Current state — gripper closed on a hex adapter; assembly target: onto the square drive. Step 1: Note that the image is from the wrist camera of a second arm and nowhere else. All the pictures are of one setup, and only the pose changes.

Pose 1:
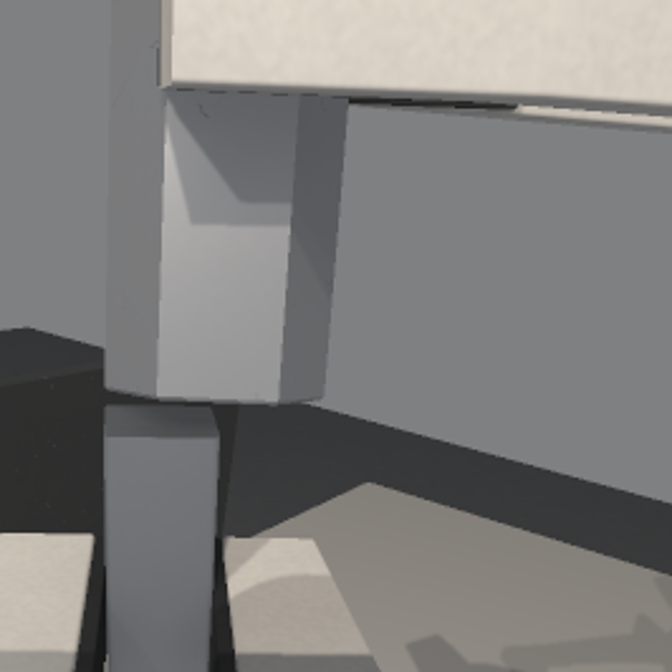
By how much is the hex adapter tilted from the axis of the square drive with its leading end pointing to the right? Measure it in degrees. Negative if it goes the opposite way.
-1
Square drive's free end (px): (160, 420)
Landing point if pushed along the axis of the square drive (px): (213, 414)
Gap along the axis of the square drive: 1.7 mm

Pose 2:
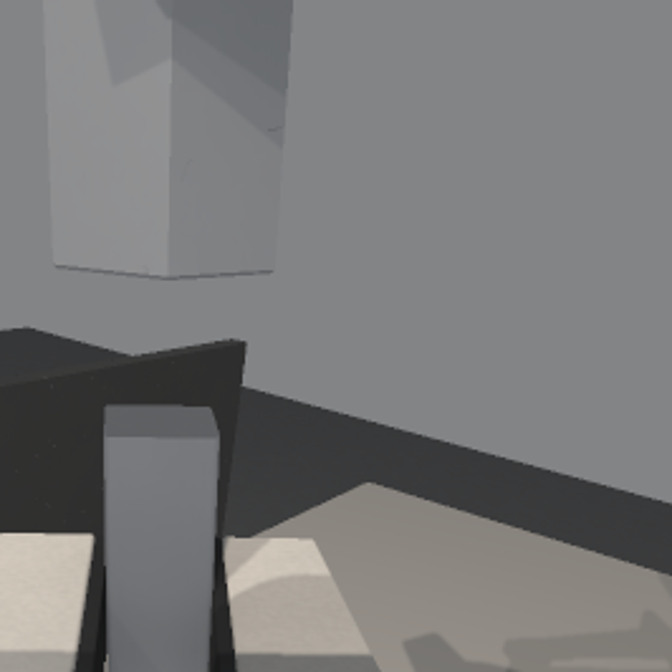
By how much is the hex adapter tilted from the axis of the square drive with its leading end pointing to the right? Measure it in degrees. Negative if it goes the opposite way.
0
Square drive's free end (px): (160, 420)
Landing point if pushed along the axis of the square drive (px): (160, 420)
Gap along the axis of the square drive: 12.8 mm

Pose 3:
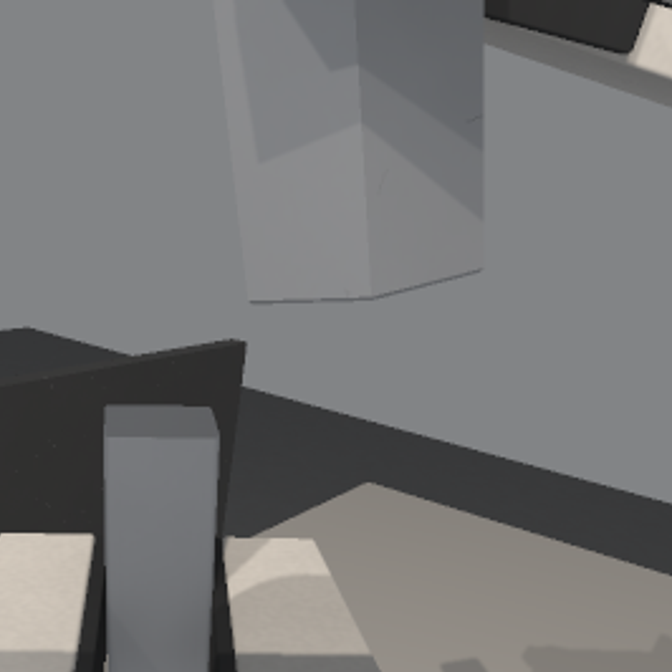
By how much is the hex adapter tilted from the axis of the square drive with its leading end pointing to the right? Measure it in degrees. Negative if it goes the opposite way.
+10
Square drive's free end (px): (160, 420)
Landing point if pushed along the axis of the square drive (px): (340, 441)
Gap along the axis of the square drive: 12.7 mm

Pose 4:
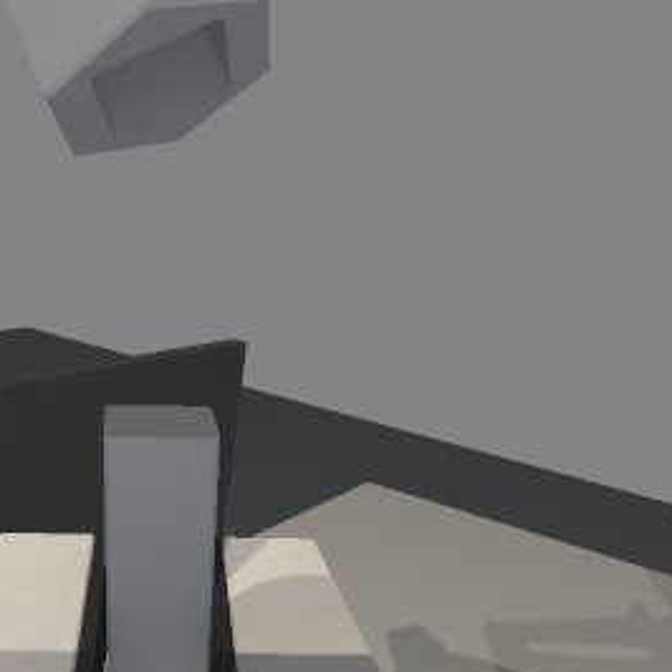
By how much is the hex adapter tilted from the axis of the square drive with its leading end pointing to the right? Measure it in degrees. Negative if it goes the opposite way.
+22
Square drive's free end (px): (160, 420)
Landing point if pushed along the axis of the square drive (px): (160, 421)
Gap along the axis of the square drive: 25.1 mm

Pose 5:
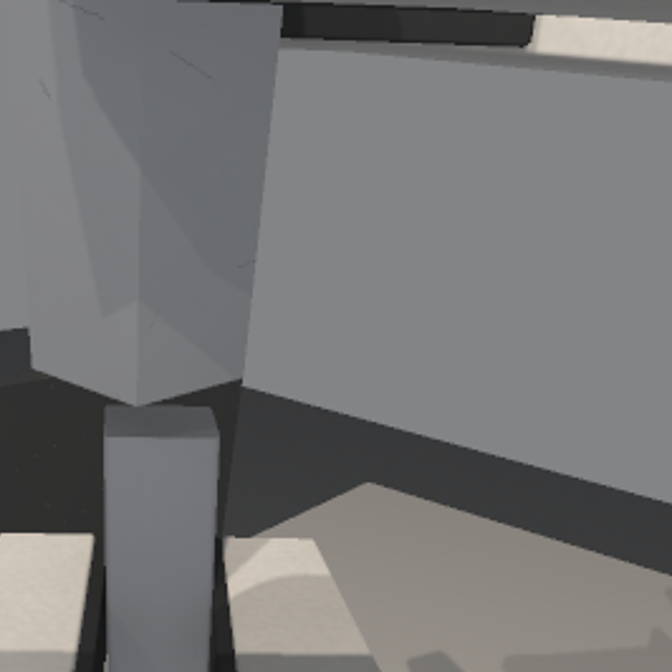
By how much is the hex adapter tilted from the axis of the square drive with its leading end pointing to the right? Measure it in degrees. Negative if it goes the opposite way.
-1
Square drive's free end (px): (160, 420)
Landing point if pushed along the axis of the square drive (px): (139, 420)
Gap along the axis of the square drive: 6.3 mm

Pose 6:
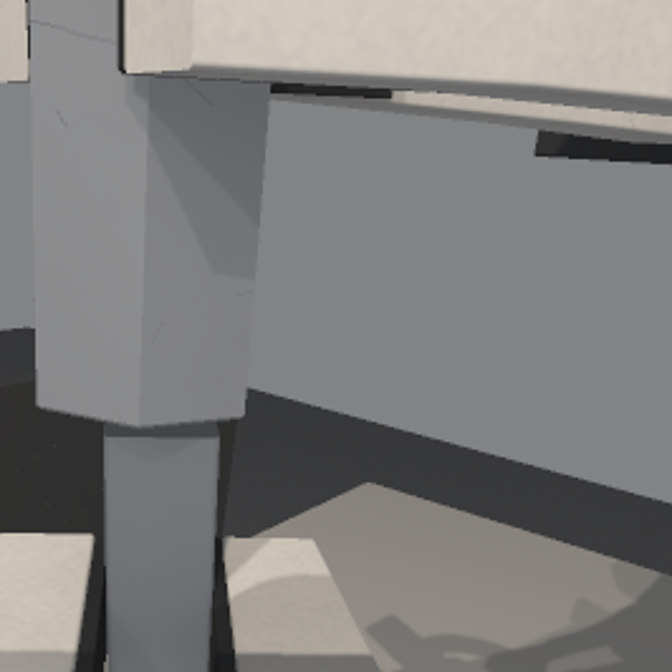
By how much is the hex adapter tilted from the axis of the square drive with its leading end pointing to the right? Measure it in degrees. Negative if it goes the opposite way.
-1
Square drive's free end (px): (160, 420)
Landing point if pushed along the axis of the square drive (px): (142, 420)
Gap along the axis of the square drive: 1.8 mm

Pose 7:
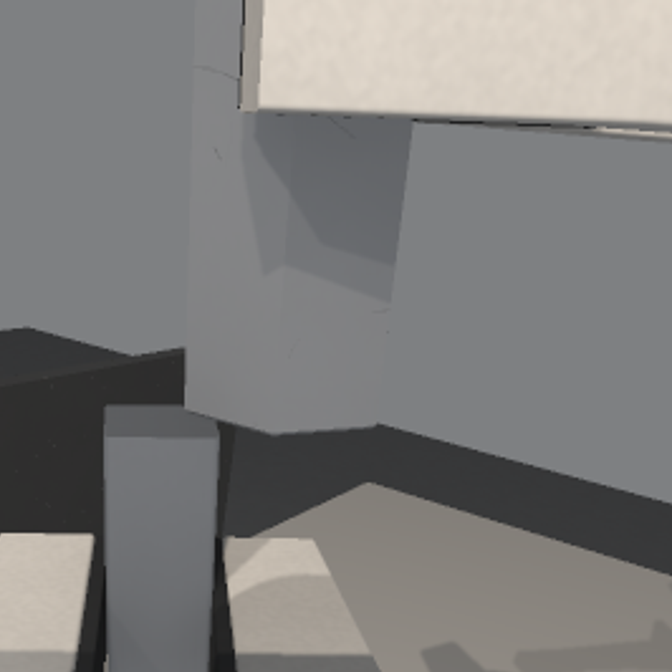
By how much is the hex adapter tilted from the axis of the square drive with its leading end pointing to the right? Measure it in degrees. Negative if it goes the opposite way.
0
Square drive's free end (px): (160, 420)
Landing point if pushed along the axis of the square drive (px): (283, 408)
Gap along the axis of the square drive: 0.2 mm
